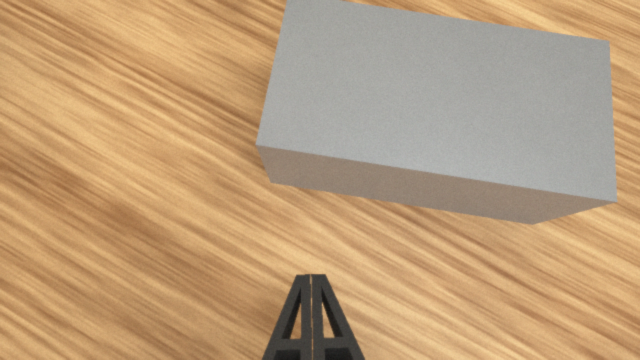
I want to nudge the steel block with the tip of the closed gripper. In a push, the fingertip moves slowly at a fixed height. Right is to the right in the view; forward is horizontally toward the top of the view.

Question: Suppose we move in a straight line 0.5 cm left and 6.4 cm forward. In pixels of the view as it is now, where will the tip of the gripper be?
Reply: (297, 86)

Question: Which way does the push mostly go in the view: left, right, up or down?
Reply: up

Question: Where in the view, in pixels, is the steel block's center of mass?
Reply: (421, 119)

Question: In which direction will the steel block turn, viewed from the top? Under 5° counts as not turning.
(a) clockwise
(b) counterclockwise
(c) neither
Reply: a
